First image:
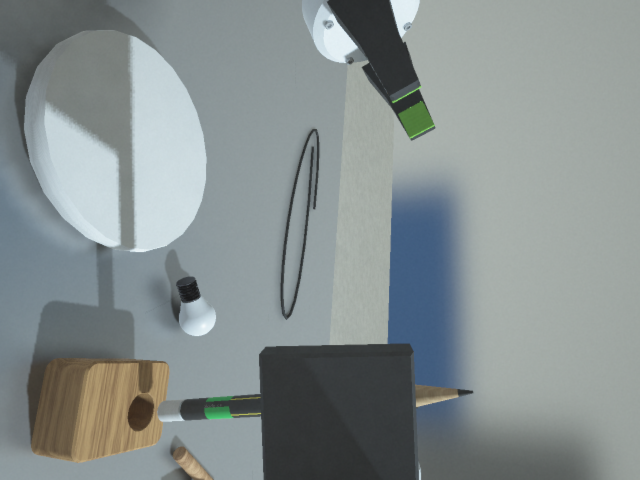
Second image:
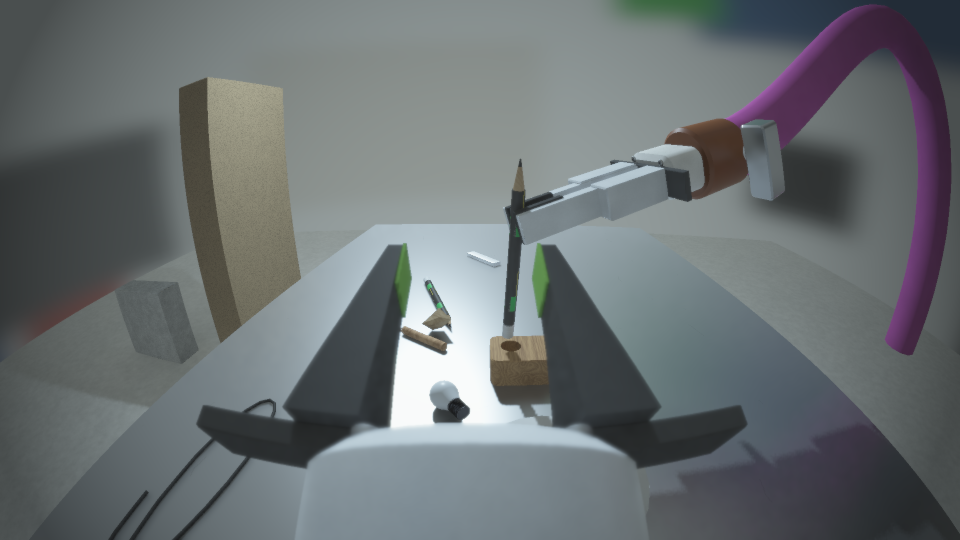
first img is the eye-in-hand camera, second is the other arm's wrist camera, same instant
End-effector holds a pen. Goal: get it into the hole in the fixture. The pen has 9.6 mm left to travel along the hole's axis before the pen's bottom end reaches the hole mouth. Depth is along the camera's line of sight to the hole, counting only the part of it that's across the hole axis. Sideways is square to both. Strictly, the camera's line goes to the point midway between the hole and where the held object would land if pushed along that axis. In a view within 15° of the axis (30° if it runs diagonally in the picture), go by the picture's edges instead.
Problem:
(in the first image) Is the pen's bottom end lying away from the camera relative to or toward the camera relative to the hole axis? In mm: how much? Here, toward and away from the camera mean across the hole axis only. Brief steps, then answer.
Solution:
The first image: leading end at (162, 411), hole at (141, 411)
The second image: leading end at (507, 336), hole at (510, 345)
Let g be the gap along the axis, d the offset away from the first image's camera, and s the offset downward in the first image
s ≈ -1.3 mm
In the first image it looks 9.2 mm out along the axis: 0.75 g + 0.66 d = 9.2
In the second image it looks -3.1 mm across the axis (right is positive): -1.0 d + 0.07 s = -3.1
Solving: g = 9.6 mm, d = 3.0 mm
Final answer: 3.0 mm away
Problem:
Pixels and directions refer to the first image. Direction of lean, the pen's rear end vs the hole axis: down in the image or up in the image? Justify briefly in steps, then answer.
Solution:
Leading end at (162, 411)
50 mm back along its center line: (253, 405)
If it were straight, that would be at (255, 422)
The difference has a component of 16.6 px up in the image
At about 2.48 px/mm, that's 16.6 / 2.48 = 6.7 mm
Its rear end leans asin(6.7 / 50) = 8° that way, so its leading end points down in the image
Final answer: Up
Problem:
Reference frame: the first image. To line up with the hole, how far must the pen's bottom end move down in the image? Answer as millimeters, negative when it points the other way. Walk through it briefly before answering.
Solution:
Leading end at (162, 411), hole at (141, 411)
Gap along the axis ≈ 9.6 mm
Pushed straight in, it lands at (146, 409)
Its miss has a component of 2.9 px up in the image
Scale that way ≈ 2.28 px/mm
Offset = 2.9 / 2.28 = 1.3 mm
Final answer: 1.3
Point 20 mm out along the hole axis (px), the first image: (175, 415)
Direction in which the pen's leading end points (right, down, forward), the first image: [-0.91, 0.18, 0.36]
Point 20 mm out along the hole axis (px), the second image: (511, 324)
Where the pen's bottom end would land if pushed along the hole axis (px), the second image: (507, 346)
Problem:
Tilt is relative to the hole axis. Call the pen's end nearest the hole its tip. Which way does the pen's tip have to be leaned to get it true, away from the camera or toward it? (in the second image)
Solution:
Toward
